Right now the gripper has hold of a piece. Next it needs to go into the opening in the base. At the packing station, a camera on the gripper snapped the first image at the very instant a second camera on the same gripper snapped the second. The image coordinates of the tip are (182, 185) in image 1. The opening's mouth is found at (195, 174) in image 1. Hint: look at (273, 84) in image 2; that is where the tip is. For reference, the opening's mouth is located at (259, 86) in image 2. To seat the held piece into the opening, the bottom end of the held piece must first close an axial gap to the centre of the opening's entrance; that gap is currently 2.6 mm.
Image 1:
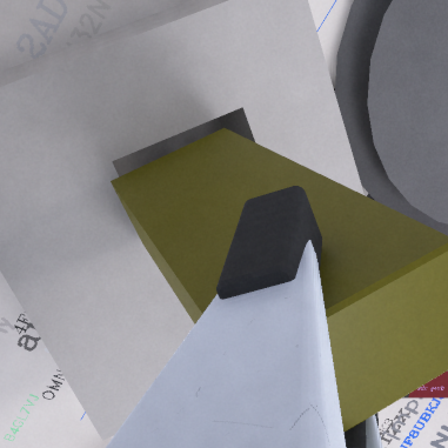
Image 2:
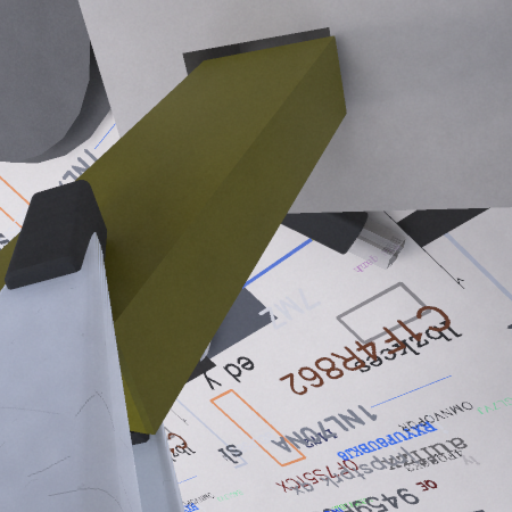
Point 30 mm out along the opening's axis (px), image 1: (222, 200)
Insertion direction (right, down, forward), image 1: [-0.36, -0.36, 0.86]
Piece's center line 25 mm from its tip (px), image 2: (239, 126)
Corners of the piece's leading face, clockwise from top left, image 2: (208, 61), (333, 38), (344, 109), (223, 124)
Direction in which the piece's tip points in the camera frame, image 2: [0.50, -0.58, 0.65]
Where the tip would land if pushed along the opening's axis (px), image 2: (276, 81)
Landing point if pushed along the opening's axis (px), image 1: (180, 183)

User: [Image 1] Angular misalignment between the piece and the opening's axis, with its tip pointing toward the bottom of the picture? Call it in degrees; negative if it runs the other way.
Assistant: 0.6

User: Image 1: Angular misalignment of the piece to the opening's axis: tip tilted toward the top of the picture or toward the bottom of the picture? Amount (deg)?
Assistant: 0.6° down

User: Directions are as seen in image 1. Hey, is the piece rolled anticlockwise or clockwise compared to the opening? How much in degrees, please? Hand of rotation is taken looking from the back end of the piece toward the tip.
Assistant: 1.8° anticlockwise

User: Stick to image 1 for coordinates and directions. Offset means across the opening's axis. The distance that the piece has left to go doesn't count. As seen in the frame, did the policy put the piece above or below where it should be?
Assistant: Below

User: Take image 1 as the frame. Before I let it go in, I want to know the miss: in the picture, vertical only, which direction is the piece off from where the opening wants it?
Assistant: Down

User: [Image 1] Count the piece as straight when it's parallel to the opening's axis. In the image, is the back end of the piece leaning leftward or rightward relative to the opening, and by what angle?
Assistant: Rightward, 2.0°

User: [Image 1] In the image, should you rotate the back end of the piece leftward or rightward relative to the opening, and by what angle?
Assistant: Leftward, 2.0°

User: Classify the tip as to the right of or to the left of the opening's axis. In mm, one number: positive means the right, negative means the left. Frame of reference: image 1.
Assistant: -4

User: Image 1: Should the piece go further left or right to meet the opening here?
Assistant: right
